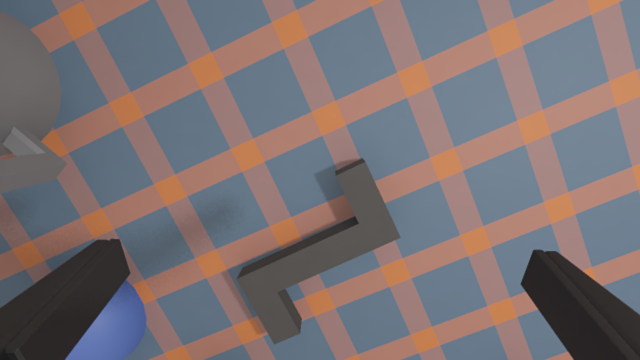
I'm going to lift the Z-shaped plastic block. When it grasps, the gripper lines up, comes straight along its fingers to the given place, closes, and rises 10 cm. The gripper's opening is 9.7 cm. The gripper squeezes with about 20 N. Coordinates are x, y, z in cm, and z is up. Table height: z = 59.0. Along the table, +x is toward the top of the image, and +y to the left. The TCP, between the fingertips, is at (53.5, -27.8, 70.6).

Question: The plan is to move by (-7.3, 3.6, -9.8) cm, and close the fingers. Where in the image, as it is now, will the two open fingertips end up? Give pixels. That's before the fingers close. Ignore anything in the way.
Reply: (179, 300) and (346, 305)

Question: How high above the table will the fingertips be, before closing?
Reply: 1.8 cm

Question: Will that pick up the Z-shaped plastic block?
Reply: No
